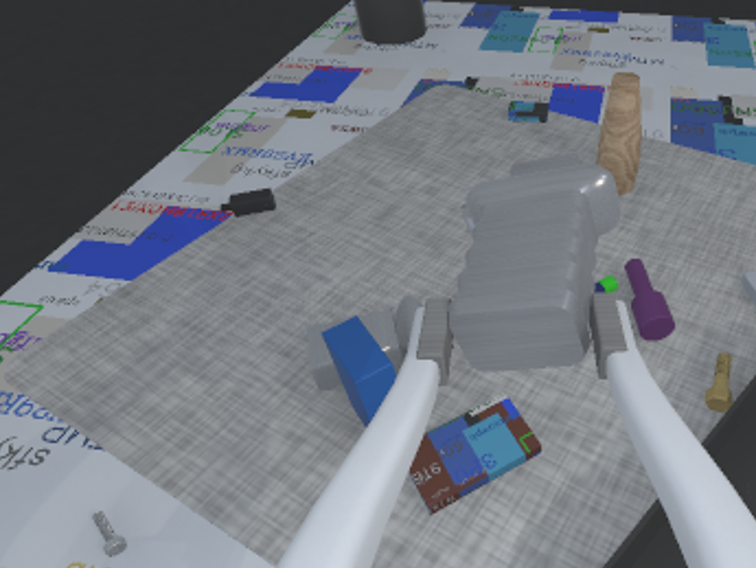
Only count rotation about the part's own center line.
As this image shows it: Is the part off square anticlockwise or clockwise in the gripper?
anticlockwise
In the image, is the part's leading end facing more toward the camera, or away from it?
away
